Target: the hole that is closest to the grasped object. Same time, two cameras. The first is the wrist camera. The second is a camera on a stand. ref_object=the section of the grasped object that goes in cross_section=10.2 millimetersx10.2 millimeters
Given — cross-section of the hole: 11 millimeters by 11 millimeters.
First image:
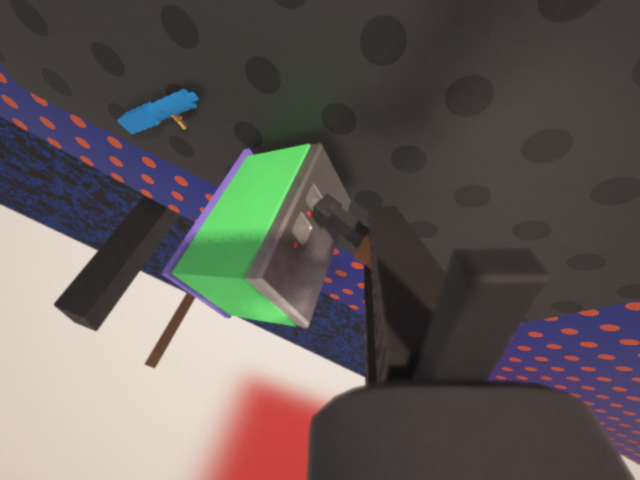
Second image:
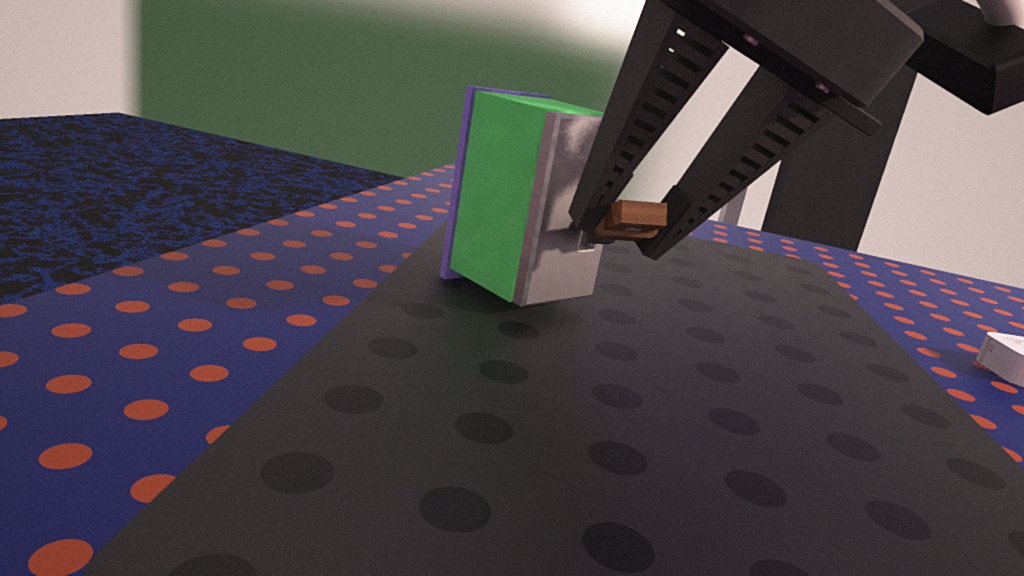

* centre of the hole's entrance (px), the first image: (314, 199)
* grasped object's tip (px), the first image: (319, 205)
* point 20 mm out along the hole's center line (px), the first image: (352, 196)
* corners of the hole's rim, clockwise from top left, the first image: (313, 183), (322, 199), (316, 215), (305, 200)
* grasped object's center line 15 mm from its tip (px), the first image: (344, 224)
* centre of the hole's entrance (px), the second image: (589, 238)
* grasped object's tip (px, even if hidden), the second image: (598, 232)
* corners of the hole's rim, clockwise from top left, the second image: (582, 226), (600, 225), (594, 249), (577, 251)
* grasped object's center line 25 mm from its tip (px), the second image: (614, 225)
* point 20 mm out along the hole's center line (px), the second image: (623, 253)
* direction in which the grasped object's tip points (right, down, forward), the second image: [-0.14, 0.03, 0.99]
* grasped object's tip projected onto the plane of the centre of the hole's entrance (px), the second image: (591, 229)
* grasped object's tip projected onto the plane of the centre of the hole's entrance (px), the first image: (311, 205)

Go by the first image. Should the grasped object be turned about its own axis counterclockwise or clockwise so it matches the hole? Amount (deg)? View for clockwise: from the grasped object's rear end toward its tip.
3° counterclockwise

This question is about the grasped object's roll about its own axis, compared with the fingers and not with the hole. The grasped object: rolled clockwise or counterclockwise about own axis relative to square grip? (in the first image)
counterclockwise

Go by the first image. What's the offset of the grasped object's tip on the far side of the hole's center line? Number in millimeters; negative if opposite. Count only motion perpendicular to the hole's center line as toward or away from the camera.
-3.1

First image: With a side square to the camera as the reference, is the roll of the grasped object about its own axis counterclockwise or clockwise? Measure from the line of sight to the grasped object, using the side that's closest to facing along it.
clockwise

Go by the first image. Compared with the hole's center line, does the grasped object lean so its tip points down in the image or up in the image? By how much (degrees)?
40° up

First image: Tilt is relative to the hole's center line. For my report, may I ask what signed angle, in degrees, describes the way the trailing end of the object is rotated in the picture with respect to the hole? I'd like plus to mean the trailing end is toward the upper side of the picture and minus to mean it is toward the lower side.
-40°

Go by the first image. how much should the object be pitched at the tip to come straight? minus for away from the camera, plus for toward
-9°

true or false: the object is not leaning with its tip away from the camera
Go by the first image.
true

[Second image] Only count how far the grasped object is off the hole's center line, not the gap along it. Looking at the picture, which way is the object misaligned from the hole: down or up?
Up
